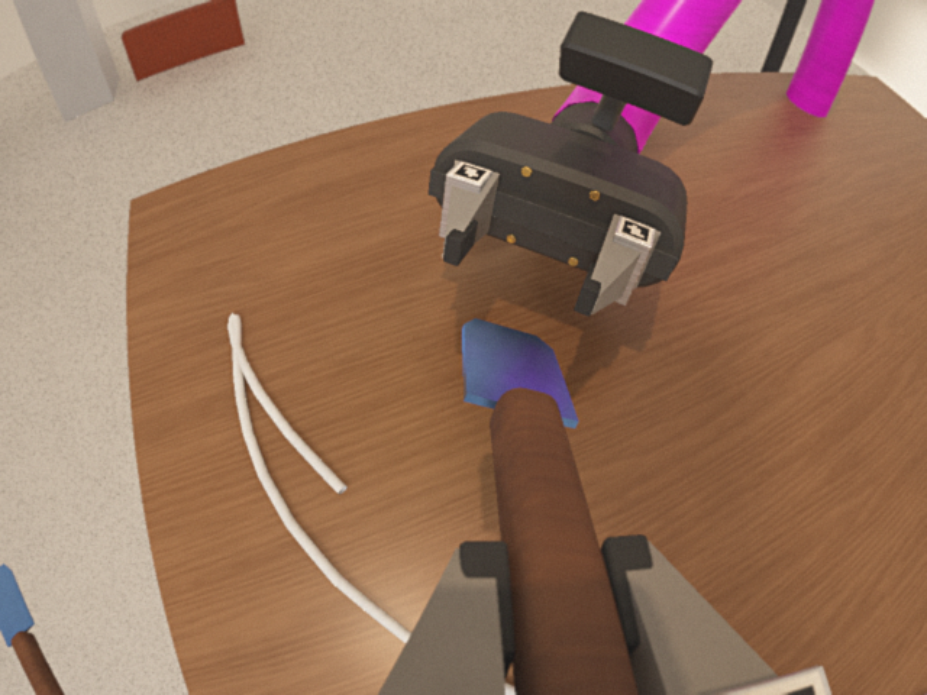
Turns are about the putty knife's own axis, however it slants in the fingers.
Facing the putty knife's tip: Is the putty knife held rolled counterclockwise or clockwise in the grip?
counterclockwise
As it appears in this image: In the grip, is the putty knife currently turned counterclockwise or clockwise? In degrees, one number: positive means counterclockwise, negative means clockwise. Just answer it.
-16
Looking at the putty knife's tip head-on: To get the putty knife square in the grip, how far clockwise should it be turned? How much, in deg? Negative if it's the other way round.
+16
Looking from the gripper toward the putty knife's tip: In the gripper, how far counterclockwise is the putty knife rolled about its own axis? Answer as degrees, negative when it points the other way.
-16
